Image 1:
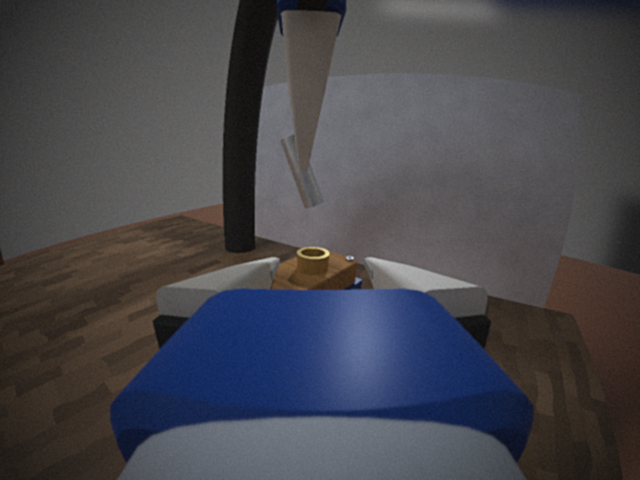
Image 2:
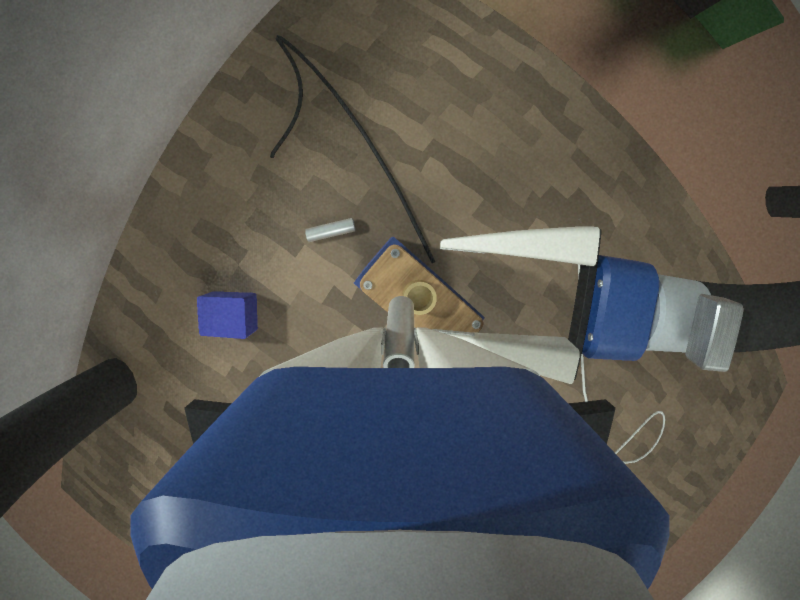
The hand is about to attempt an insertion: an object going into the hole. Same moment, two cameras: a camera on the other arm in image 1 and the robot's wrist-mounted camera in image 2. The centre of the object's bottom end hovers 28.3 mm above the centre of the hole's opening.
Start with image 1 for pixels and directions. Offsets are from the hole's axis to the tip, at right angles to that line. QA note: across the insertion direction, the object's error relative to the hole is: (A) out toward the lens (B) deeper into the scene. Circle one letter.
B
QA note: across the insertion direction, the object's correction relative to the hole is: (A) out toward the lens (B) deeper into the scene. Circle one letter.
A
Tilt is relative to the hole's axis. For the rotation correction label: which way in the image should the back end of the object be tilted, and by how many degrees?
Right, 22°
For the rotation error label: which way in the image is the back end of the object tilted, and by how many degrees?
Left, 22°
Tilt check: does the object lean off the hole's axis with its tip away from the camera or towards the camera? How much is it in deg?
3° towards
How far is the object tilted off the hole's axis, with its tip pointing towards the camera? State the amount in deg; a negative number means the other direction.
3
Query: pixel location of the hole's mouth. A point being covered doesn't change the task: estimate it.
(313, 252)
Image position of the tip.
(314, 204)
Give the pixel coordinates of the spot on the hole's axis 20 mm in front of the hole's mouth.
(314, 222)
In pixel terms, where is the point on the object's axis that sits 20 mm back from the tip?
(304, 176)
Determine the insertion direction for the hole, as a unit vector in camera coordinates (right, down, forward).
[-0.04, 0.95, 0.30]
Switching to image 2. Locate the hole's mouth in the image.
(420, 298)
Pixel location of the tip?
(401, 306)
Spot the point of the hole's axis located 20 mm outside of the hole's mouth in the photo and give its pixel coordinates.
(423, 304)
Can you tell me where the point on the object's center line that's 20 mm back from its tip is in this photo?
(400, 328)
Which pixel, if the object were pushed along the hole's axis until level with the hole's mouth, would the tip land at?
(399, 298)
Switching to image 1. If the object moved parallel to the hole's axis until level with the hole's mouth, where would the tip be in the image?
(312, 245)
